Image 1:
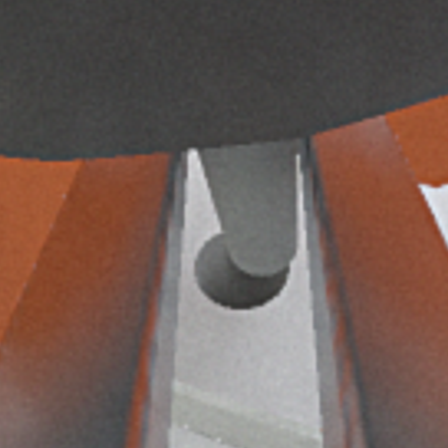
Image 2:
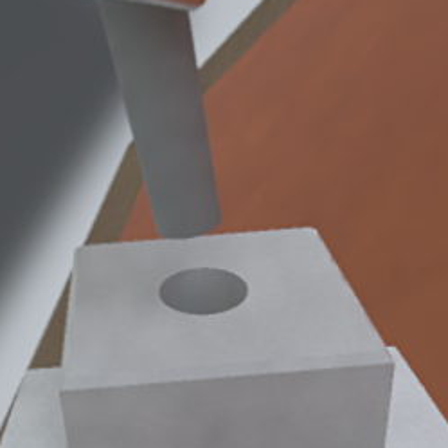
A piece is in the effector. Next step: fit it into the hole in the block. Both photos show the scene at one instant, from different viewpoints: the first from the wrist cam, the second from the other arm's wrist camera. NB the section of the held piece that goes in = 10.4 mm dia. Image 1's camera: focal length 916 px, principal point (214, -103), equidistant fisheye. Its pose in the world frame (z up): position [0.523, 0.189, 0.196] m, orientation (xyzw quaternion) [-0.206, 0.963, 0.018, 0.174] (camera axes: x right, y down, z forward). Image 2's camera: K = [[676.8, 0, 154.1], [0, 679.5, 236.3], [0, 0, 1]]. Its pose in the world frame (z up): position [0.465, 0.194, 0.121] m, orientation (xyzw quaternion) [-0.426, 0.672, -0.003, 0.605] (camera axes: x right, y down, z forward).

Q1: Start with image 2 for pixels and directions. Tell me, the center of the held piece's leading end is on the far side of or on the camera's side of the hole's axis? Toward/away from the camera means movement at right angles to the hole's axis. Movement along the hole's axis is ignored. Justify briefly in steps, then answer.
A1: Image 2: tip at (189, 223), hole at (203, 289)
Image 1: tip at (262, 243), hole at (241, 267)
Let g be the gap along the axis, d the offset away from image 2's camera, and s the offset to the right in image 2
s ≈ -1.5 mm
In image 2 it looks 8.4 mm out along the axis: 0.85 g + 0.52 d + 0.01 s = 8.4
In image 1 it looks 2.5 mm across the axis (right is positive): -0.89 d + 0.45 s = 2.5
Solving: g = 12.1 mm, d = -3.6 mm
Final answer: Camera's side
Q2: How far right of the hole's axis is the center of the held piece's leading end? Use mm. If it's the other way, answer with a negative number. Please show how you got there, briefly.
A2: Tip at (189, 223), hole at (203, 289)
Gap along the axis ≈ 12.1 mm
Pushed straight in, it lands at (192, 304)
Its miss has a component of 11.3 px left
Scale that way ≈ 7.32 px/mm
Offset = 11.3 / 7.32 = 1.5 mm
Final answer: -1.5
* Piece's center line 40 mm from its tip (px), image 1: (234, 62)
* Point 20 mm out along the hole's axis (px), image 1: (240, 187)
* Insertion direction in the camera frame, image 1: [0.03, 0.77, 0.63]
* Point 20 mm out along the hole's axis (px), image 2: (198, 153)
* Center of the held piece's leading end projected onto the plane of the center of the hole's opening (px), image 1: (261, 287)
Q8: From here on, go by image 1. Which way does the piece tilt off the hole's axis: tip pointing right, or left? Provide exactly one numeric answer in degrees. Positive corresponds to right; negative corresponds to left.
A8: +4
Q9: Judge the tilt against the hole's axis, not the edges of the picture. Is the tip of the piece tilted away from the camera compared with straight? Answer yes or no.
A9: yes
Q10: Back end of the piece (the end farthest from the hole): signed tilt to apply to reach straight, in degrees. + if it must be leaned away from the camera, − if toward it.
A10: 7°
